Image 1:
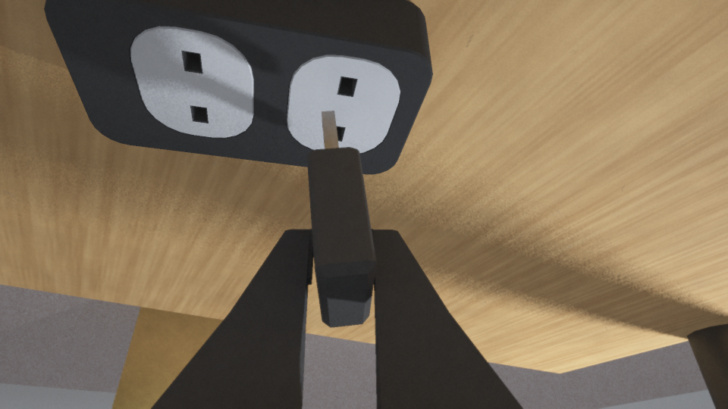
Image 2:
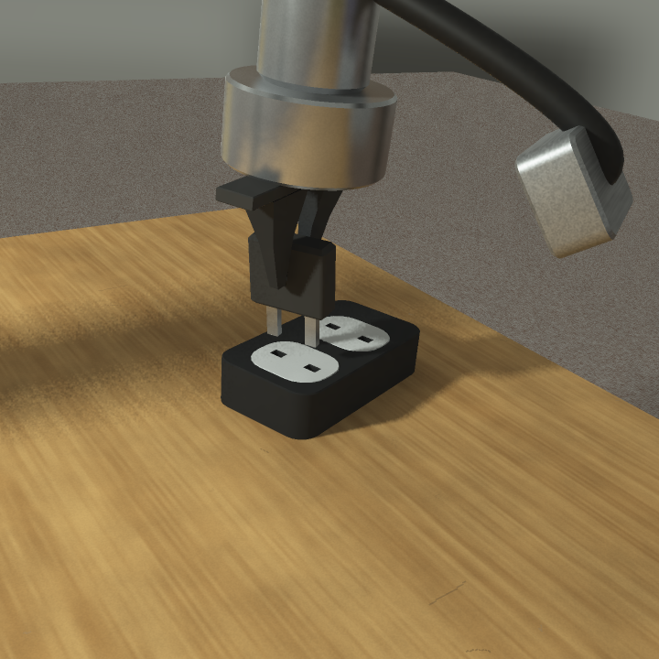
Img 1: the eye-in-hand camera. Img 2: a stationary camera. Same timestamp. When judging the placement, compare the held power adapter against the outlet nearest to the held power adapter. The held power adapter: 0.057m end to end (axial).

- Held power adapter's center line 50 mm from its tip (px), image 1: (344,280)
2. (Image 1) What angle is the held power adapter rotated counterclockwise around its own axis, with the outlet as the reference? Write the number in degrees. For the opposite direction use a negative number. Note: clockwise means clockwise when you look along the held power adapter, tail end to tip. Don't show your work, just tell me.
10
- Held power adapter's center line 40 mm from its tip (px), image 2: (292,269)
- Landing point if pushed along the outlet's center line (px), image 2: (292,355)
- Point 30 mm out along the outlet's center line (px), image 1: (339,183)
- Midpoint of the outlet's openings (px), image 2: (295,360)
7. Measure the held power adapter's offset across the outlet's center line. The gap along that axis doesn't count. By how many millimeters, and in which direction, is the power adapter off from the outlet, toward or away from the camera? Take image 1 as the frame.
4.2 mm away from the camera
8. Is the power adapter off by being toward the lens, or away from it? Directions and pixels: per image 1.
Away from the lens, 4.2 mm.
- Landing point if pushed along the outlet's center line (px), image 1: (330,119)
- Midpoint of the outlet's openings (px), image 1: (341,111)
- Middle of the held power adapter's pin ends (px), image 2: (293,339)
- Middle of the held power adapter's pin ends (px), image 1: (329,140)
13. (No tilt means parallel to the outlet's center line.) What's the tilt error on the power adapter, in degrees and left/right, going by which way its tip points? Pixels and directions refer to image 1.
7° left
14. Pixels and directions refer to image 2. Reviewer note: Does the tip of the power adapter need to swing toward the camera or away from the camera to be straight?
The tip needs to swing 6° toward the camera.
